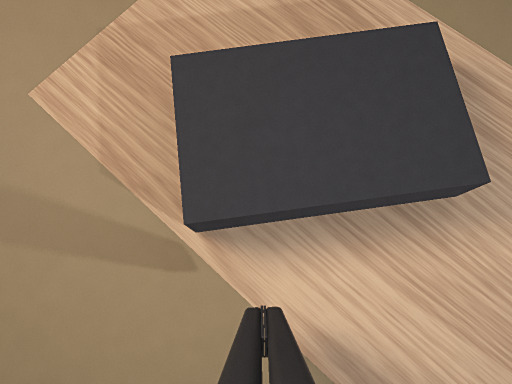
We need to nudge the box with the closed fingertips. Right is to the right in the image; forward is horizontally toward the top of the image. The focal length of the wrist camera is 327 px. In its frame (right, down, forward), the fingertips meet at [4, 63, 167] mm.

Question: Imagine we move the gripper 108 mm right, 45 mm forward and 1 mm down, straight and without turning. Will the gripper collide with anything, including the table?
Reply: No

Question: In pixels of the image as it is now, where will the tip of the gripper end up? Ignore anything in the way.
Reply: [461, 226]

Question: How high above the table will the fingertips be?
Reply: 27 mm
